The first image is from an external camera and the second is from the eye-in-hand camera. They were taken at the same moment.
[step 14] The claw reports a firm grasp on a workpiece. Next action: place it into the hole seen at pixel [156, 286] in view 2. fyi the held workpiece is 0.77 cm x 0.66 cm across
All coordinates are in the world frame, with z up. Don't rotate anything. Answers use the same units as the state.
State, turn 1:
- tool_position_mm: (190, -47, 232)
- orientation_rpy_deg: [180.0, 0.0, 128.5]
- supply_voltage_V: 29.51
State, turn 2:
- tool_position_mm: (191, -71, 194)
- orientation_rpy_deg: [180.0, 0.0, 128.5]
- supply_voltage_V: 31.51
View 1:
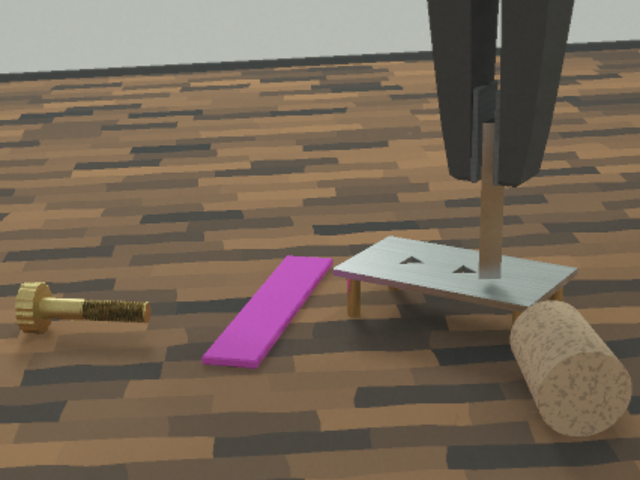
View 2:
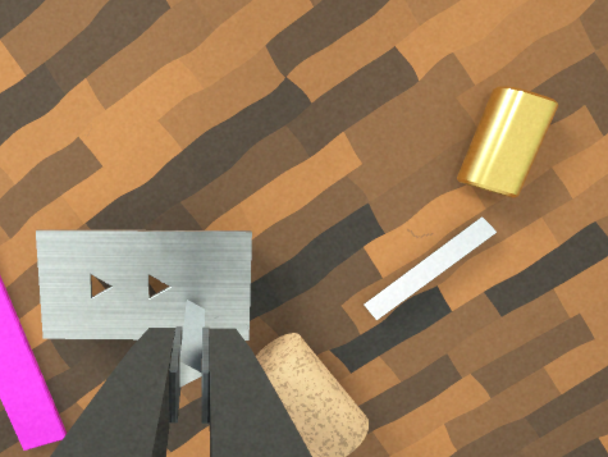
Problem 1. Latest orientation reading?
[180.0, 0.0, 128.5]
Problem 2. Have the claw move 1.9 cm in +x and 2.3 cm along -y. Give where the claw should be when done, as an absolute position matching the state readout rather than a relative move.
(210, -94, 194)
